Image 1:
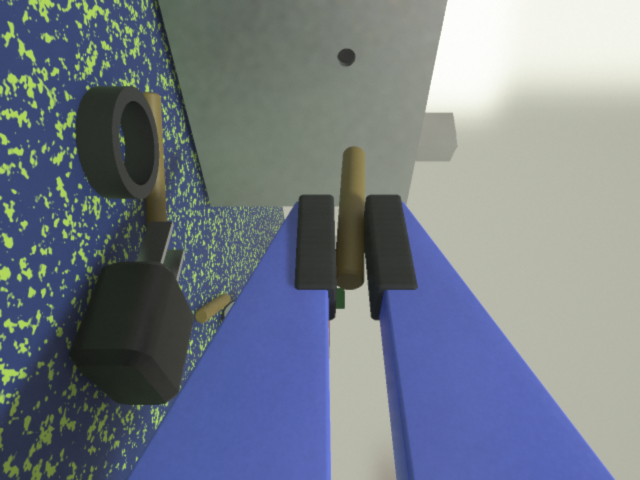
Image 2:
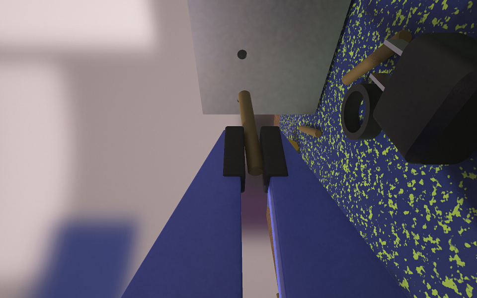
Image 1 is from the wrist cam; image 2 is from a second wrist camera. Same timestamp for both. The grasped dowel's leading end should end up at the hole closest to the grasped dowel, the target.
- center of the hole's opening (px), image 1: x=346, y=57
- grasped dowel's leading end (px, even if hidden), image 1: x=353, y=154
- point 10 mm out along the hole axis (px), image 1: x=347, y=71
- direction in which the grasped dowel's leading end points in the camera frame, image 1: [0.08, -0.69, 0.72]
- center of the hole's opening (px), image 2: x=242, y=54
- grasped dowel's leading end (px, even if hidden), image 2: x=244, y=94
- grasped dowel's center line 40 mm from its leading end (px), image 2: x=254, y=162
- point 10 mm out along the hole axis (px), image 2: x=242, y=61
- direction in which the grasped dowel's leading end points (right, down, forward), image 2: [-0.08, -0.78, 0.62]
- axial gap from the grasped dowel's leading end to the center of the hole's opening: 50.2 mm
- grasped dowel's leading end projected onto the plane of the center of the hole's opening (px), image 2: x=242, y=49
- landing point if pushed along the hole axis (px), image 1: x=346, y=67
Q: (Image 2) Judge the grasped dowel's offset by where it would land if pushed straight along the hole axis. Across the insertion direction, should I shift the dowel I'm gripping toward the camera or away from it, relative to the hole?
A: I should shift it away from the camera.
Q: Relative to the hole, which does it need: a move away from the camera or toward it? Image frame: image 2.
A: away
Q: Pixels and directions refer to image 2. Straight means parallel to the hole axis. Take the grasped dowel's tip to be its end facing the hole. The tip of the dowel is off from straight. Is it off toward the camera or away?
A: toward
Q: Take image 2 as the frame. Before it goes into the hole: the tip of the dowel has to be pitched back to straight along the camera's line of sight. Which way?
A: Away from the lens
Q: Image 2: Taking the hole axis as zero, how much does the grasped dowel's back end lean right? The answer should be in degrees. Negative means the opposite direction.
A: 4
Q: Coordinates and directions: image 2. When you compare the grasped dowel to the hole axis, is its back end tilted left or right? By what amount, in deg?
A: right, 4°
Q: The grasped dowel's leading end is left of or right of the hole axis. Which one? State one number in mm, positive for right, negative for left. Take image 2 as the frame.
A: 0.1
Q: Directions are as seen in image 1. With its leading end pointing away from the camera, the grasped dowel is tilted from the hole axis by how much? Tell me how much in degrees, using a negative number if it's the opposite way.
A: 4
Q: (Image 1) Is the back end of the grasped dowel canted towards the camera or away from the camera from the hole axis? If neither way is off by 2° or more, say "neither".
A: towards
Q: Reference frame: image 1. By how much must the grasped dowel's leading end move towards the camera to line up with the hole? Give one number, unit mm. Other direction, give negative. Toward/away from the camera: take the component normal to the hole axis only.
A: 3.3
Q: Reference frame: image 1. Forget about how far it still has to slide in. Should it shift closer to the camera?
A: Yes
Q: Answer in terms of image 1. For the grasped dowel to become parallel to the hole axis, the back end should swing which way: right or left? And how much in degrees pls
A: right, 4°
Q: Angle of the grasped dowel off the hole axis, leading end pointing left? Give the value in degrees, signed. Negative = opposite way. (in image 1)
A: -4
